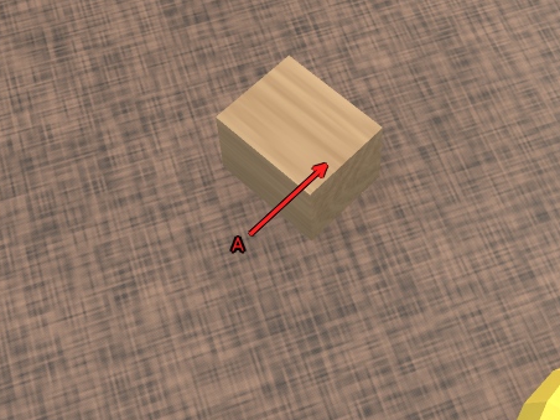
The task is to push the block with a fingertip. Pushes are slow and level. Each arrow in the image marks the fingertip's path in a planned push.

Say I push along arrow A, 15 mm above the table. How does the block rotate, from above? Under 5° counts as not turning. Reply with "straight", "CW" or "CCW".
CCW
